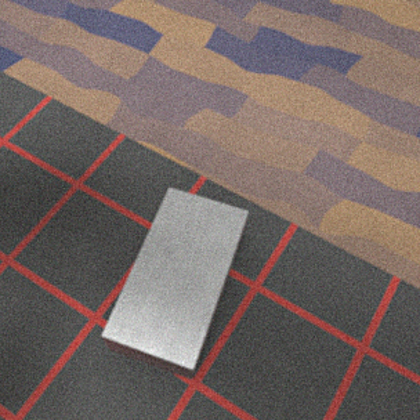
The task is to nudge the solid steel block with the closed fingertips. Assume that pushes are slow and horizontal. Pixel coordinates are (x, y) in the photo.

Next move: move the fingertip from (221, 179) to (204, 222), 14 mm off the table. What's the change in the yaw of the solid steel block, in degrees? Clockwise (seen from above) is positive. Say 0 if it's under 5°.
0
